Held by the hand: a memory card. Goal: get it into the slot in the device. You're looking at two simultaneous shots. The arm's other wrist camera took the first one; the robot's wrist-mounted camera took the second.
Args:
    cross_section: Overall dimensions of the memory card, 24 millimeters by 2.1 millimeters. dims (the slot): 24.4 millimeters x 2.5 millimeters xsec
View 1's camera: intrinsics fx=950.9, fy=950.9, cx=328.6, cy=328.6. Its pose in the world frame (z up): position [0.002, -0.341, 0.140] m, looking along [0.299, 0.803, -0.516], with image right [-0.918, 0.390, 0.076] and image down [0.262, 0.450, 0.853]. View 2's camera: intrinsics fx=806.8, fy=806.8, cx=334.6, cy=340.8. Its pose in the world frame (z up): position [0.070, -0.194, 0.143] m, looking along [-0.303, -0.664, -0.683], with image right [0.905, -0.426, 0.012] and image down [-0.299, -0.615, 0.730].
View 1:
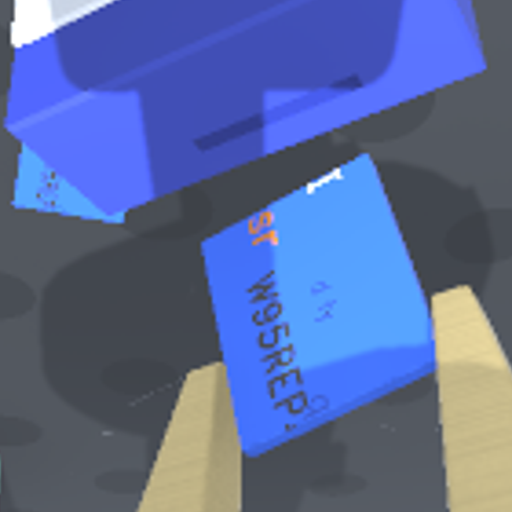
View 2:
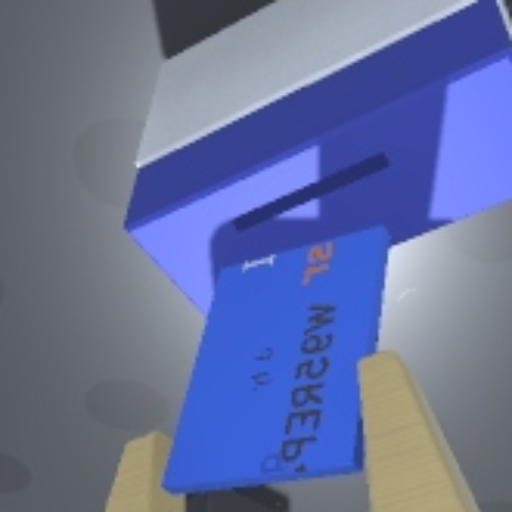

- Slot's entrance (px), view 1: (275, 114)
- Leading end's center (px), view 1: (285, 202)
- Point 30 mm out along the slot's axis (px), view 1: (287, 305)
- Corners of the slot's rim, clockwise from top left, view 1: (191, 141), (355, 73), (363, 86), (201, 152)
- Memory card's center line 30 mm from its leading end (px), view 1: (339, 393)
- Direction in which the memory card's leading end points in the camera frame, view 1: [-0.22, -0.76, 0.61]
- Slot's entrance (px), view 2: (308, 193)
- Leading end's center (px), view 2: (301, 252)
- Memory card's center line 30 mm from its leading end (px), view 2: (259, 464)
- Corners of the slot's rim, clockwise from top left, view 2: (229, 220), (383, 151), (391, 165), (239, 232)
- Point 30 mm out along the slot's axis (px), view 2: (305, 351)
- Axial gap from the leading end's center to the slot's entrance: 13.9 mm
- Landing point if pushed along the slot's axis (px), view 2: (303, 186)
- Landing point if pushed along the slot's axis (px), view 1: (280, 120)

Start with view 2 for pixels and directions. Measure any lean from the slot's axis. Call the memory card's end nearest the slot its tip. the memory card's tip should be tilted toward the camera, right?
no

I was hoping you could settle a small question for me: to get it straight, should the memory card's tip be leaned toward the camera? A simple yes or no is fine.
No

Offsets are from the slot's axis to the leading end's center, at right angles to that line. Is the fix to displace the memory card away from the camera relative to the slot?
Yes

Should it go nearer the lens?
No

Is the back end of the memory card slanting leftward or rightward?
It slants leftward.

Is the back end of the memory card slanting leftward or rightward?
It slants leftward.
